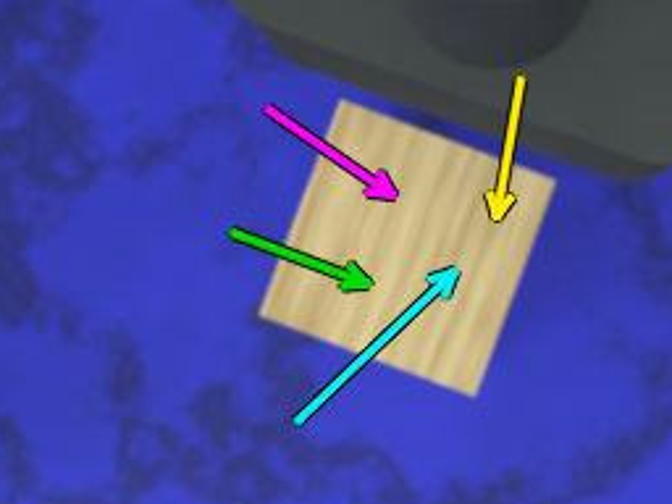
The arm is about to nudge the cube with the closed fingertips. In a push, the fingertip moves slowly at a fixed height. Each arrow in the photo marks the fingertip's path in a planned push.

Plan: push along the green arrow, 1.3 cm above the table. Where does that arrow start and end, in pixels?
From (233, 233) to (366, 283)

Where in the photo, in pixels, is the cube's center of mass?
(416, 249)

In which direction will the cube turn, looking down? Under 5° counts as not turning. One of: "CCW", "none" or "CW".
CCW
